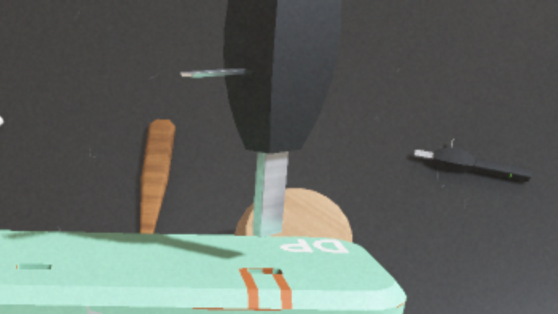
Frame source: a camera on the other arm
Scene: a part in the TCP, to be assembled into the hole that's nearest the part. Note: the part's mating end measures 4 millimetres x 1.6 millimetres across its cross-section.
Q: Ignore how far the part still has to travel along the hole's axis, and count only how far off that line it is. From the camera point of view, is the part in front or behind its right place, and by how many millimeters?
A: Behind, 4 mm
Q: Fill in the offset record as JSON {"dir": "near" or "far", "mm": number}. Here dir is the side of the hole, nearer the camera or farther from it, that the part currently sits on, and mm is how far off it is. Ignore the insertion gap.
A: {"dir": "far", "mm": 4}
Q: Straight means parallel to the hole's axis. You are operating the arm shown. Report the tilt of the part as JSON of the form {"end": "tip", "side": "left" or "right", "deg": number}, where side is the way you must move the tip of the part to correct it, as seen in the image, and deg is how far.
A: {"end": "tip", "side": "left", "deg": 3}
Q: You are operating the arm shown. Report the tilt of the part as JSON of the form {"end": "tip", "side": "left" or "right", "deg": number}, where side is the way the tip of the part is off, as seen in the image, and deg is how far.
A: {"end": "tip", "side": "right", "deg": 3}
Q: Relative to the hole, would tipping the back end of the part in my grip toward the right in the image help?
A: Yes
